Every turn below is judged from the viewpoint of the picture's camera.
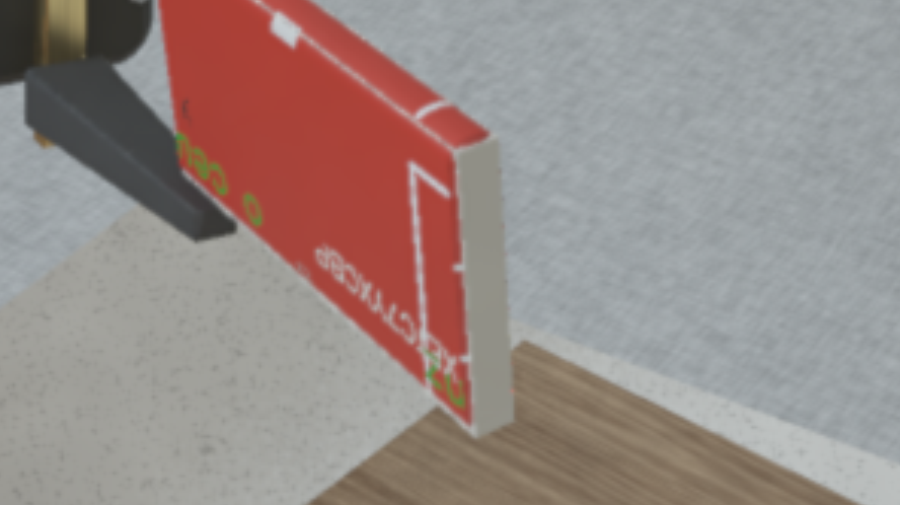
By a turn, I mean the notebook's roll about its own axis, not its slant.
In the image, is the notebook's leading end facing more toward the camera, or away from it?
toward
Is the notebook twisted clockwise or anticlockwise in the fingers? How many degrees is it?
anticlockwise, 10°
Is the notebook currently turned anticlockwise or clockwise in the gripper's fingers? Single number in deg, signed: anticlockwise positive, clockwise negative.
10
